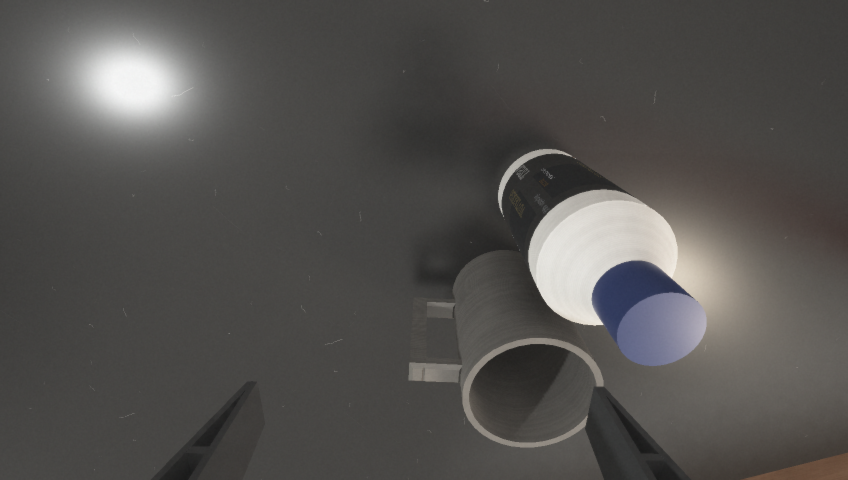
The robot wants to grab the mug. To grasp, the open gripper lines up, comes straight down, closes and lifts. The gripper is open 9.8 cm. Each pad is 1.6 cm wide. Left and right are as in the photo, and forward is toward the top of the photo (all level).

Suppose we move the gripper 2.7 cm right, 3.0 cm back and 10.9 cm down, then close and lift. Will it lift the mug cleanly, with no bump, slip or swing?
No

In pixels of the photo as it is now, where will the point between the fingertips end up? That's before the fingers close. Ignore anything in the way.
(473, 301)
